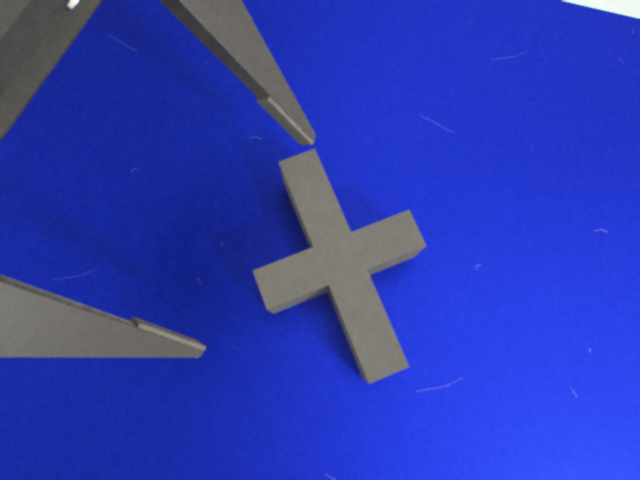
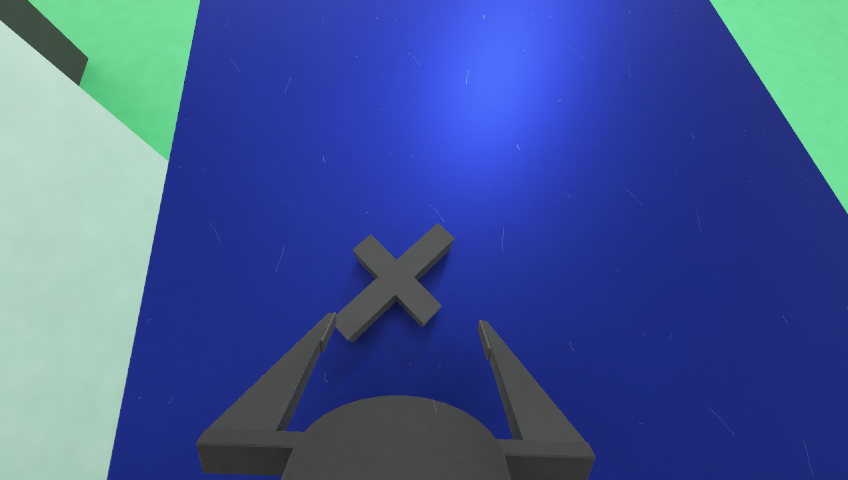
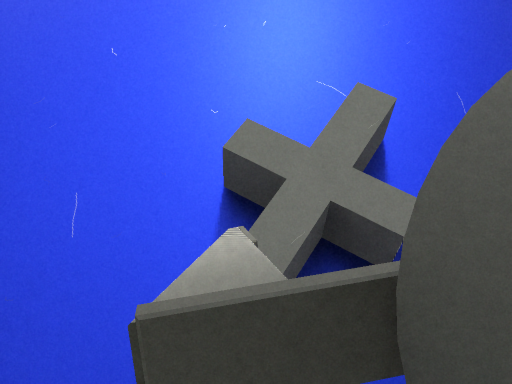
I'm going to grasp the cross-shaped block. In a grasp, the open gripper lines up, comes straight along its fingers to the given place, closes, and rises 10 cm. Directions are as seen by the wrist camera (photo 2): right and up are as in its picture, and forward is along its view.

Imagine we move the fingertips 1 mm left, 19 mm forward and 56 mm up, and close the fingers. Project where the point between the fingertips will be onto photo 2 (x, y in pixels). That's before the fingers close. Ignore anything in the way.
(407, 228)

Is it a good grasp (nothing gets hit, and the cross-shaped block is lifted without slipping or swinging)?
No.
